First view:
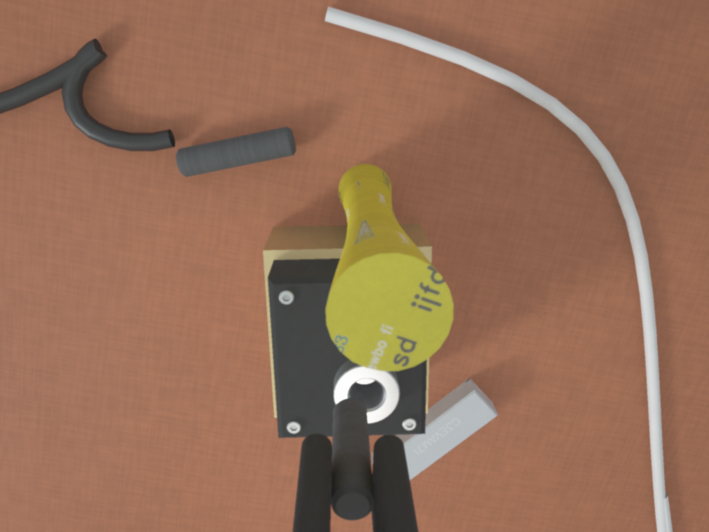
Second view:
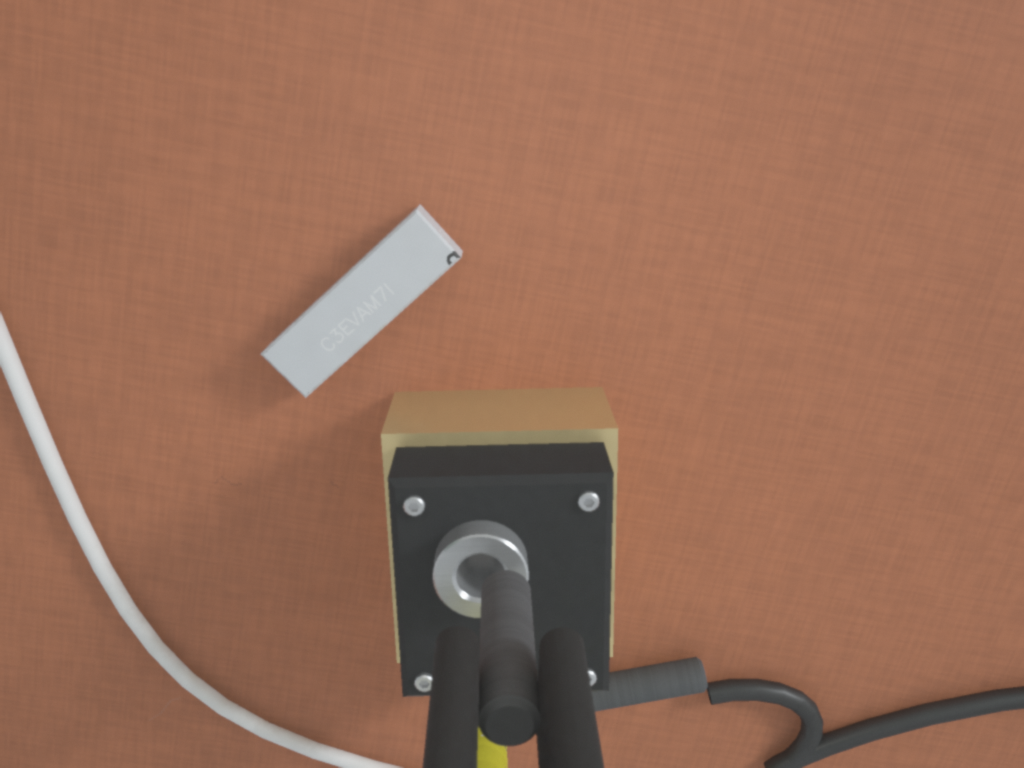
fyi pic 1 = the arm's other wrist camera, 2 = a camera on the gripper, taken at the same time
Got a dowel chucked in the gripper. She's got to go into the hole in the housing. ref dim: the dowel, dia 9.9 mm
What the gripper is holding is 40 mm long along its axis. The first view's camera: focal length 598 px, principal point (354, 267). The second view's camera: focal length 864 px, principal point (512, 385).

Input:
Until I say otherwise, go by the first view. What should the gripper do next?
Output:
Move the dowel 5 mm to the right and 1 mm toward the viewer. Then slide it straight in.
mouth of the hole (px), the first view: (366, 395)
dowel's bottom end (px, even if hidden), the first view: (350, 410)
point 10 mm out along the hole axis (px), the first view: (368, 413)
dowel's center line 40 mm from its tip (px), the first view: (352, 505)
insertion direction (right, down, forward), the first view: [-0.02, -0.32, 0.95]
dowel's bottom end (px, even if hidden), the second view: (505, 588)
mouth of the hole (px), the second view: (480, 578)
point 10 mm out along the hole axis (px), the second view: (480, 604)
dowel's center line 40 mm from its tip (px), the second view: (509, 725)
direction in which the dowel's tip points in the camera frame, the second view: [-0.02, -0.32, 0.95]
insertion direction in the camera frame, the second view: [-0.02, -0.32, 0.95]
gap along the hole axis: 6 mm
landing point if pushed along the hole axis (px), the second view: (505, 572)
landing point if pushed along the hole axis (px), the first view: (349, 399)
